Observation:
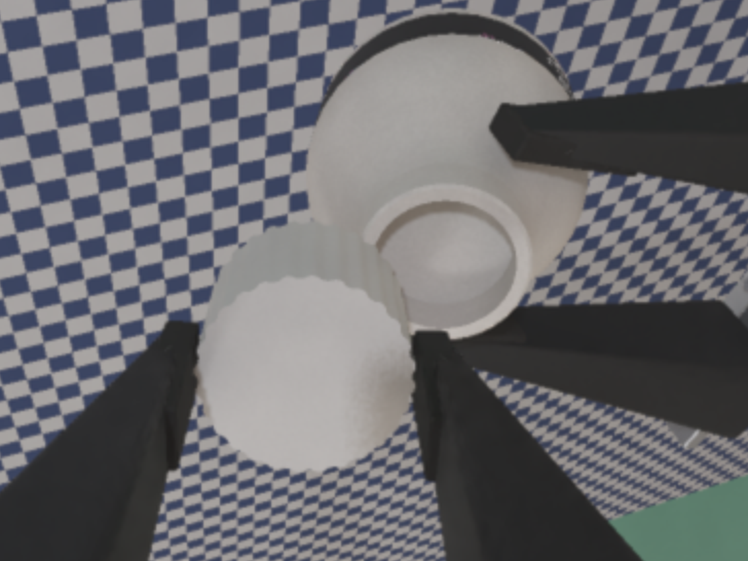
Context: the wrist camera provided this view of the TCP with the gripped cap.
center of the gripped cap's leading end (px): (307, 313)
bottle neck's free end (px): (443, 267)
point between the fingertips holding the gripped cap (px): (305, 353)
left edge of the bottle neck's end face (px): (359, 257)
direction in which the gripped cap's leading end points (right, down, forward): [0.03, -0.48, 0.88]
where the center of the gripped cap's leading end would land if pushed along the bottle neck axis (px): (308, 305)

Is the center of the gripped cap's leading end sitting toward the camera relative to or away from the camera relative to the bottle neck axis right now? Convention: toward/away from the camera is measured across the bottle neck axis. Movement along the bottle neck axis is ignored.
away

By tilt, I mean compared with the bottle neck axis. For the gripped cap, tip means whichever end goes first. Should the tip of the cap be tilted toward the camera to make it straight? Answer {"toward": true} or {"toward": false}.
{"toward": true}

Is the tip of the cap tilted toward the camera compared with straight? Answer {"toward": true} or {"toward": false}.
{"toward": false}

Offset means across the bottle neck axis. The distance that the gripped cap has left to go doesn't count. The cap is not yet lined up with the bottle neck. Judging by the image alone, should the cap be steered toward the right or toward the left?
Toward the right

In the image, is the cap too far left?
Yes

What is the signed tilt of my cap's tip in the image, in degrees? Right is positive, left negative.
-5.2°
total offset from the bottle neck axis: 27.8 mm
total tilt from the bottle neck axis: 9.5°
